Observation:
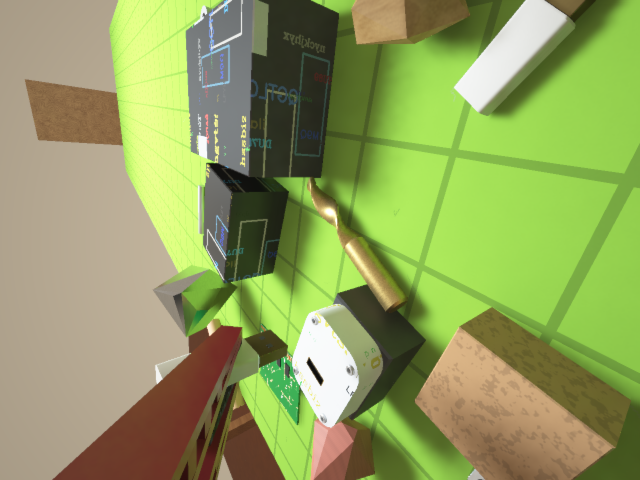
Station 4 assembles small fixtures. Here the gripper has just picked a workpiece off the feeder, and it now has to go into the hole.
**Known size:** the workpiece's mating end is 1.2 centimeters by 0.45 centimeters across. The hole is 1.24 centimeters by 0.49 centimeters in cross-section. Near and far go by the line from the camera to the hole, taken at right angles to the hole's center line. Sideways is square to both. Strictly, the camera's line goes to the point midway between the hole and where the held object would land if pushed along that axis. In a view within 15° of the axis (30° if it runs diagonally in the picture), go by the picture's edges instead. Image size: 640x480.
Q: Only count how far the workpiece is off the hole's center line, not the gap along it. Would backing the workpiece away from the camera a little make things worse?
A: No

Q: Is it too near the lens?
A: Yes

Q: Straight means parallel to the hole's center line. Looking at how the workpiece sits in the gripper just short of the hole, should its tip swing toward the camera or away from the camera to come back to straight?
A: Its tip should swing 5° toward the camera.

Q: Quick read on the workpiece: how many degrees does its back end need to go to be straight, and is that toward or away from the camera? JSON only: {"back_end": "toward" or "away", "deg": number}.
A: {"back_end": "away", "deg": 5}

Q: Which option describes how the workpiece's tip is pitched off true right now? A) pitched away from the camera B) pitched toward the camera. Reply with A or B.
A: A

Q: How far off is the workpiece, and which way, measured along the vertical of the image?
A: 16.0 mm toward the top

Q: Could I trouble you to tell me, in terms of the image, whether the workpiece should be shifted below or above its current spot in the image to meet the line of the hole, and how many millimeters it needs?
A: Below, 16.0 mm

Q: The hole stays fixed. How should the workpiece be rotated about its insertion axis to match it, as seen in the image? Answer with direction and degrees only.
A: clockwise 19 degrees

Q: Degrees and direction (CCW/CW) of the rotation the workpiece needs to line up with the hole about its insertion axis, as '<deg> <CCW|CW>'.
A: 19 CW

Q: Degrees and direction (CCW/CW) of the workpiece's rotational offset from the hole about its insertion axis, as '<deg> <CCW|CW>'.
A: 19 CCW
